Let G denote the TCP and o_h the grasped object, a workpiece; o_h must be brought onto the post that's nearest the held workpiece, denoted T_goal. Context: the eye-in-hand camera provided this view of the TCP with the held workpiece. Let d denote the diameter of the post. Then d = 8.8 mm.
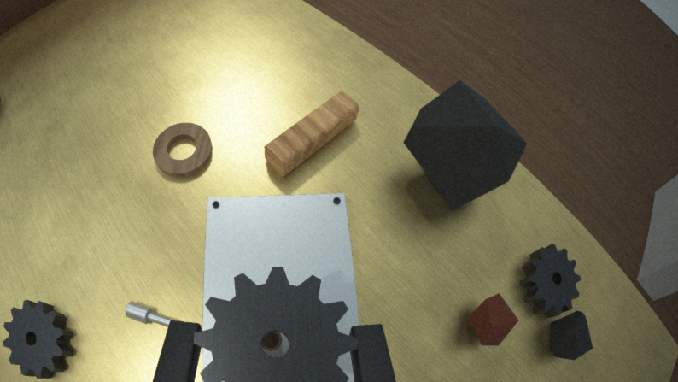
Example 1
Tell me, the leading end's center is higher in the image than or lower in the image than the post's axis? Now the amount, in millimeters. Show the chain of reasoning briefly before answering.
Leading end at [275, 344], post at [270, 339]
Gap along the axis ≈ 10.3 mm
Pushed straight on, it lands at [275, 345]
Its miss has a component of 5.6 px toward the bottom of the picture
Scale that way ≈ 2.54 px/mm
Offset = 5.6 / 2.54 = 2.2 mm
Final answer: 2.2 mm lower
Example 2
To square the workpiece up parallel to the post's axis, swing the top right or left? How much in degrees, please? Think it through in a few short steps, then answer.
Leading end at [275, 344]
10 mm back along its center line: [275, 344]
If it were straight, that would be at [275, 344]
The difference has a component of 0.0 px left
At about 3.13 px/mm, that's 0.0 / 3.13 = 0.0 mm
Its top leans asin(0.0 / 10) = 0° that way
Final answer: 0°
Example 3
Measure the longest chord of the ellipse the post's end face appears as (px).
17
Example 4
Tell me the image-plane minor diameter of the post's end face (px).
16
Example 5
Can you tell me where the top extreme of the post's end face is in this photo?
[270, 331]
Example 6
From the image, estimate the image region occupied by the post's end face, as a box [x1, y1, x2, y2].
[262, 331, 279, 347]
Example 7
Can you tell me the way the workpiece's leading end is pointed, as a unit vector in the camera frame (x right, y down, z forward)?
[0.00, 0.54, 0.84]
